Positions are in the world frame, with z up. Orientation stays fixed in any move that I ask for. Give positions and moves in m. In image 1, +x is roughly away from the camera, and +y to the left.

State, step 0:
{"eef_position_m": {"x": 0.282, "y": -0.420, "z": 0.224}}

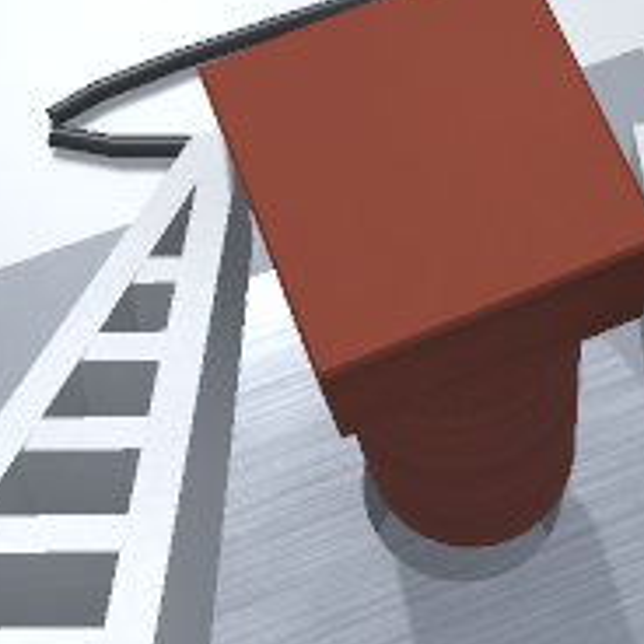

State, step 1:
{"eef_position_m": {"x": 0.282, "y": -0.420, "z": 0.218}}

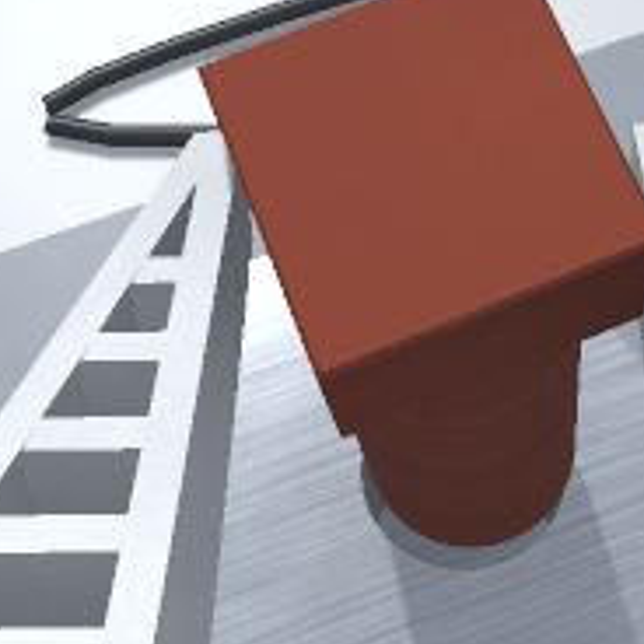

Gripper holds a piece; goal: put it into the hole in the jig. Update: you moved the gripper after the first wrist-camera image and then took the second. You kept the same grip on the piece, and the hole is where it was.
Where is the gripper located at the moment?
{"x": 0.282, "y": -0.420, "z": 0.218}
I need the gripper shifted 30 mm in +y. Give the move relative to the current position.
{"x": 0.000, "y": 0.030, "z": 0.000}
